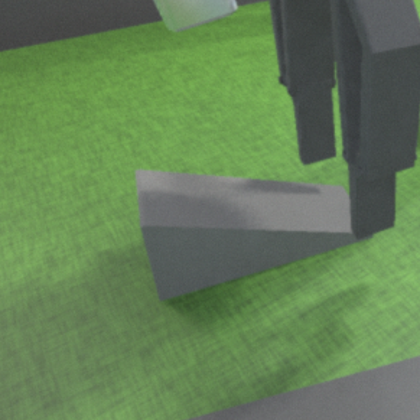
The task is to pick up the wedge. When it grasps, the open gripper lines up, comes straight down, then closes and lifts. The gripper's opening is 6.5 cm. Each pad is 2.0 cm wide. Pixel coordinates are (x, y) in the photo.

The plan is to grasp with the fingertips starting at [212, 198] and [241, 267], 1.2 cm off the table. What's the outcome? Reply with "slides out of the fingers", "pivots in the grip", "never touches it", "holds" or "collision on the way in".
holds
